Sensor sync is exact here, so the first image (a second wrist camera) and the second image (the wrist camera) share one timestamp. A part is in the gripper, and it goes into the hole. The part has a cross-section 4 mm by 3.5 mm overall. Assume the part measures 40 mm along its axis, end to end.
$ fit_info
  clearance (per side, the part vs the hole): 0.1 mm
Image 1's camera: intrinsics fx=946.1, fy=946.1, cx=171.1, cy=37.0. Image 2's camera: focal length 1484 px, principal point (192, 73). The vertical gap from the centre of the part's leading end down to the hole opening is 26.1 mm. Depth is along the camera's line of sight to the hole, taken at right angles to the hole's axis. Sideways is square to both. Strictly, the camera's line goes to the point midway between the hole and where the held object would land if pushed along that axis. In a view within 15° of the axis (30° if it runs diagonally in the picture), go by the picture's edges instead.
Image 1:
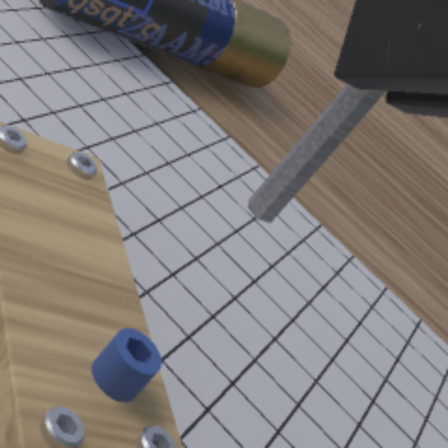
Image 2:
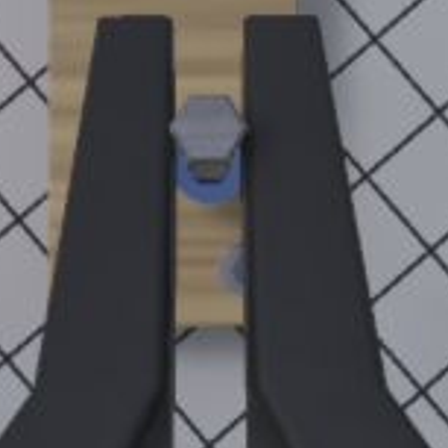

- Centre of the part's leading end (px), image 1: (258, 212)
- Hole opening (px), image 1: (139, 350)
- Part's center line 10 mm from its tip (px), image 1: (309, 153)
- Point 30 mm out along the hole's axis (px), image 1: (277, 190)
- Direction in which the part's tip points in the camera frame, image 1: [-0.57, 0.75, 0.34]
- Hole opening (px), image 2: (208, 164)
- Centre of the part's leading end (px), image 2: (208, 155)
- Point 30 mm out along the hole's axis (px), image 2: (208, 153)
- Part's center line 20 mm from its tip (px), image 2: (208, 144)
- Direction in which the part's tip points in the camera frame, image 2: [0.01, 0.09, 1.00]
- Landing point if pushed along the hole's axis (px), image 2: (208, 165)
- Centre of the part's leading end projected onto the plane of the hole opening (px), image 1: (139, 350)
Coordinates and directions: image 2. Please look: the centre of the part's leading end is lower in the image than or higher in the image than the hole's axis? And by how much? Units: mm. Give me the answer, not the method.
0 mm
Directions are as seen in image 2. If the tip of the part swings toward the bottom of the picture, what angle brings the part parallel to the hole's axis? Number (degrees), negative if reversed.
0
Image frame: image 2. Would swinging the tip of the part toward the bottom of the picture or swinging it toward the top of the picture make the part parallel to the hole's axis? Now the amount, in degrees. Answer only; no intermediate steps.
0°
